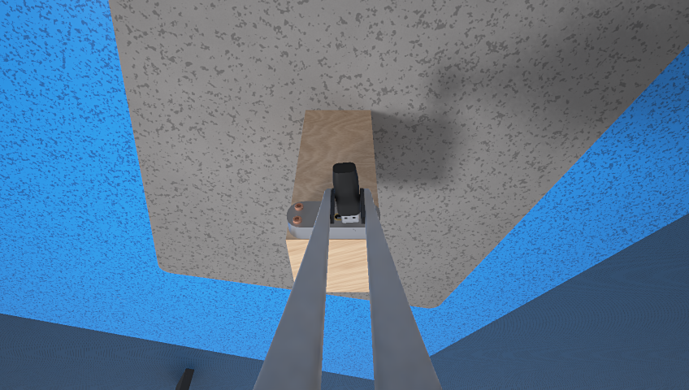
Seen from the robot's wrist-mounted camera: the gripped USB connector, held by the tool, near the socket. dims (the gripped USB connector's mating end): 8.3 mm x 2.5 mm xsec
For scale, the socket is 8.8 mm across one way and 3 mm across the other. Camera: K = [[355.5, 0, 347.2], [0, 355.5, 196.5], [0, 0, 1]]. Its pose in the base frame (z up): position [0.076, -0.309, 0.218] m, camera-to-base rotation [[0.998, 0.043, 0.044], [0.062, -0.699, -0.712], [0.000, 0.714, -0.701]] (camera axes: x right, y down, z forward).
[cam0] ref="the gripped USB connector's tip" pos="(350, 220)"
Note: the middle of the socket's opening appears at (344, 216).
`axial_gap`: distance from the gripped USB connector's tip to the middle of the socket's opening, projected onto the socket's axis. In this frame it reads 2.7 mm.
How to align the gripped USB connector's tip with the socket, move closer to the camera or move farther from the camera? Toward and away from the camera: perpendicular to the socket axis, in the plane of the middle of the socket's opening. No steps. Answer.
Farther

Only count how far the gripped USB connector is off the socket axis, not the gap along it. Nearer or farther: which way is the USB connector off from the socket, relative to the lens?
Nearer

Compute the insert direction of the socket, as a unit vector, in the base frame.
[0.06, -1.00, 0.00]

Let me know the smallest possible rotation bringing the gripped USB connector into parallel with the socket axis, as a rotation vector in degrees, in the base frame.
[2, 0, -5]

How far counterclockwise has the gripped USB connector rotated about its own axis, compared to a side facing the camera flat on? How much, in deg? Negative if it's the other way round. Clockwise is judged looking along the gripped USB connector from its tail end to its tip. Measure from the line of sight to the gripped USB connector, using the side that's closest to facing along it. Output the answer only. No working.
-5

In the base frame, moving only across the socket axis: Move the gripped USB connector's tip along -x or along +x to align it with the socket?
-x

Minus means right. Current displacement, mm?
-3 mm

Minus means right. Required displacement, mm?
3 mm

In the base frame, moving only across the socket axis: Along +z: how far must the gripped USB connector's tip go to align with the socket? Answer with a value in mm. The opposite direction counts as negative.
-5

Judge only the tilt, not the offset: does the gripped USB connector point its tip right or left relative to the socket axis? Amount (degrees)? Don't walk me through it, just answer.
5° right

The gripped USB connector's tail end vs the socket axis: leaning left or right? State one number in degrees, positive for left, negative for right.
5

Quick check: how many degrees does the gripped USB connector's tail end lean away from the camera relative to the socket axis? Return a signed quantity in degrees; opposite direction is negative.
2
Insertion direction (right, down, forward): [0.00, 0.70, 0.71]
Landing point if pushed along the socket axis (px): (350, 224)
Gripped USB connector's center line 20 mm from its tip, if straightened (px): (350, 189)
